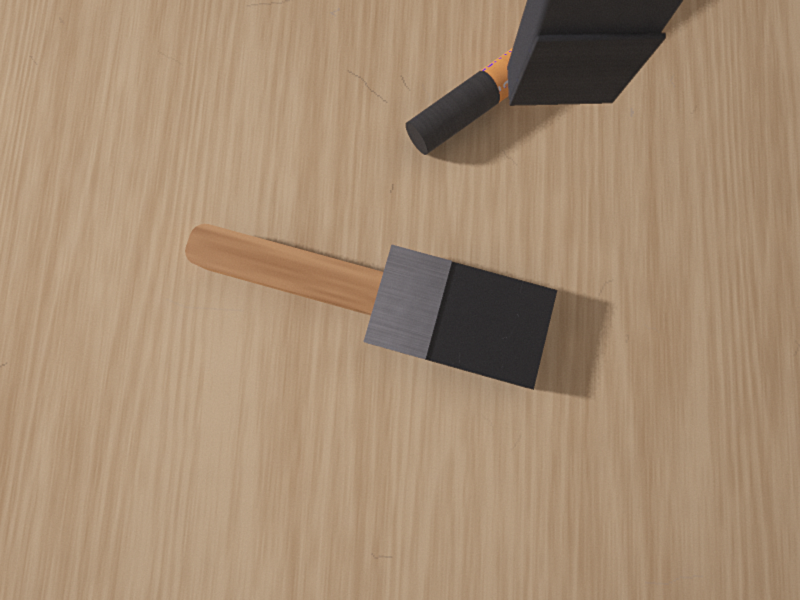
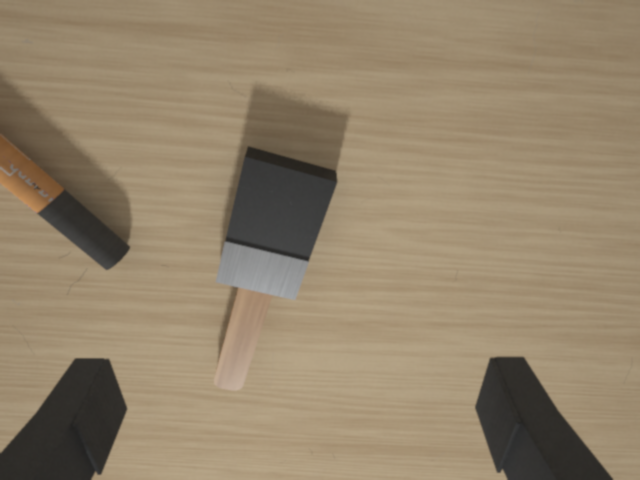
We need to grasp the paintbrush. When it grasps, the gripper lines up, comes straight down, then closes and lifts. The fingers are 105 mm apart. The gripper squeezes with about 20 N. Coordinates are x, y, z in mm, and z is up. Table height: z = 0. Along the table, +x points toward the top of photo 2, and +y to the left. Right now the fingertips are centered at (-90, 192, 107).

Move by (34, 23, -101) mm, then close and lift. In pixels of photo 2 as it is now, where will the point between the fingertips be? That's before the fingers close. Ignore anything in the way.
(252, 141)

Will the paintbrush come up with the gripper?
No.

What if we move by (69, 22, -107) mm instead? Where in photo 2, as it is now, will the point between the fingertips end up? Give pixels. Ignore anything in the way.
(248, 53)

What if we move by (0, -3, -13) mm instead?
(310, 348)

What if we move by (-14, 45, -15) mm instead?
(167, 375)

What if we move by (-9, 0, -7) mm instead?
(302, 384)
